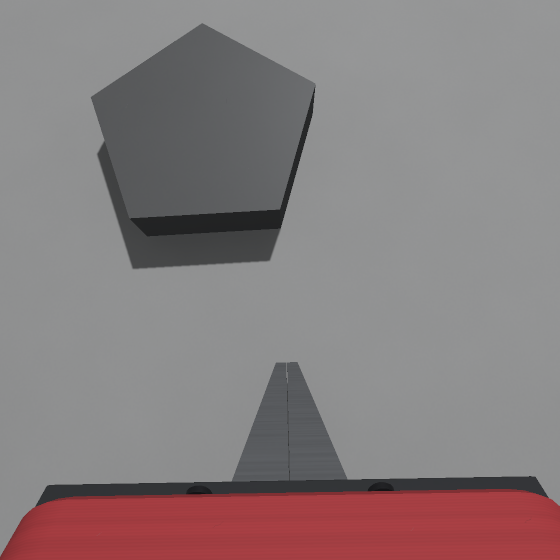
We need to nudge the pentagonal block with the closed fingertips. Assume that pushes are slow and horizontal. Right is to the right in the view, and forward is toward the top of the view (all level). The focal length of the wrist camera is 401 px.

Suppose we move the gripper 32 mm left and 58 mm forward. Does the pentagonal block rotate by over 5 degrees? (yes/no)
yes

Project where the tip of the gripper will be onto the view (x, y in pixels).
[190, 196]

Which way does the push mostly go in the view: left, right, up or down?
up

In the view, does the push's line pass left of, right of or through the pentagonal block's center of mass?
Left of it

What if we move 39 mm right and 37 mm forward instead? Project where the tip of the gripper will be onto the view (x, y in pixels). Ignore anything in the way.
[406, 253]

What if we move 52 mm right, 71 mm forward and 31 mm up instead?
[479, 96]
